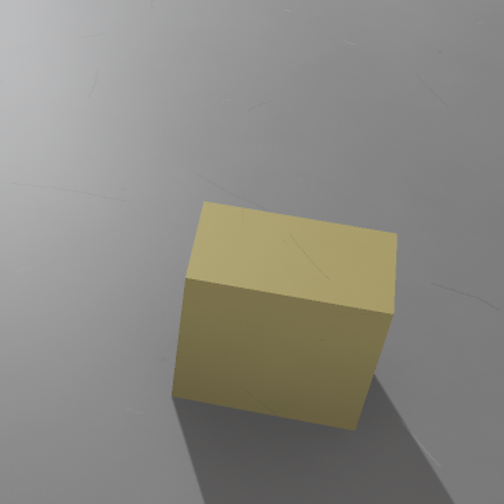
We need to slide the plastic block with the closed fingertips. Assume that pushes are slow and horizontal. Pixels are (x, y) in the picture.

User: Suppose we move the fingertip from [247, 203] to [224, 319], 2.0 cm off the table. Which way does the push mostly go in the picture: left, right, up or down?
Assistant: down

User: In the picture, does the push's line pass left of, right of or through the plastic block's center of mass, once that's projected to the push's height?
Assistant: Left of it

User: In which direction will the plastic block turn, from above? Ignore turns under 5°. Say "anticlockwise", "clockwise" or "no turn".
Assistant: anticlockwise
